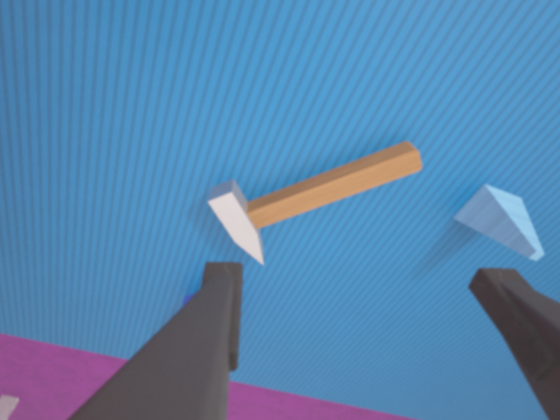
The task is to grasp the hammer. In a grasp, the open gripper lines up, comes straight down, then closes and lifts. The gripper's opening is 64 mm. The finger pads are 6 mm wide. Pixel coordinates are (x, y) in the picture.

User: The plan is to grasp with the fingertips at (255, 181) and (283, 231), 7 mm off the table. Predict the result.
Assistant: It's held firmly, and lifts cleanly.
